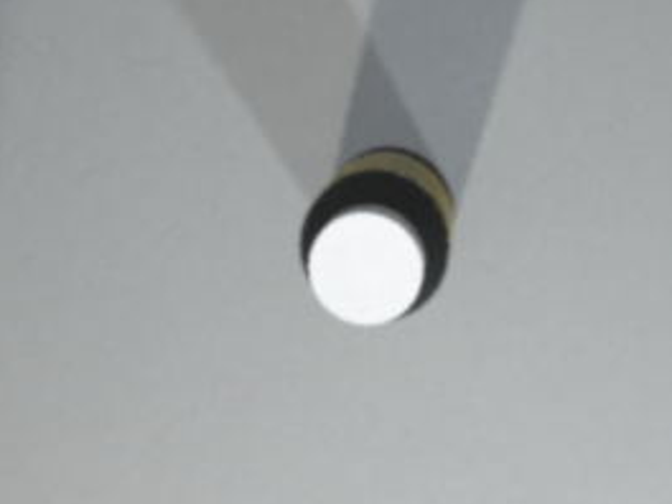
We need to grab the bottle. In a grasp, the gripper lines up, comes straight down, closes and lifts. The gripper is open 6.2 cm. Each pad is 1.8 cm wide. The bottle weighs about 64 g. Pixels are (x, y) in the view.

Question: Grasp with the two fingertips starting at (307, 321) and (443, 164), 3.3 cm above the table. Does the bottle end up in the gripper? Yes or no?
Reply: Yes
